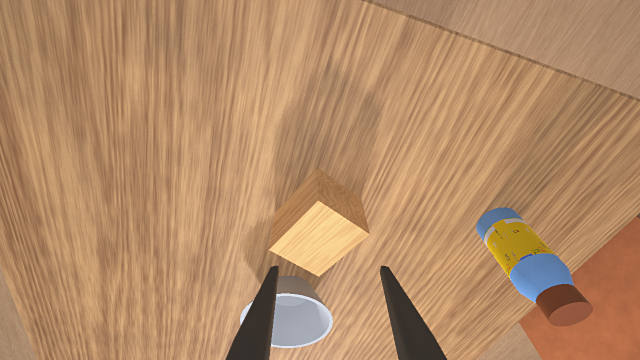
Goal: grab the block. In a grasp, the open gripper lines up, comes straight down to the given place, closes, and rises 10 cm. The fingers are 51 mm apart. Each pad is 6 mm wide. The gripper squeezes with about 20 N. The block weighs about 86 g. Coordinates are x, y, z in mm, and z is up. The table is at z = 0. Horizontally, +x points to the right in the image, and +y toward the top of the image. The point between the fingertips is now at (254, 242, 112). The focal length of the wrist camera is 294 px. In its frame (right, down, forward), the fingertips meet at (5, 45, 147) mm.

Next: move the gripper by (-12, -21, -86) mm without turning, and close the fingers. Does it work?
No
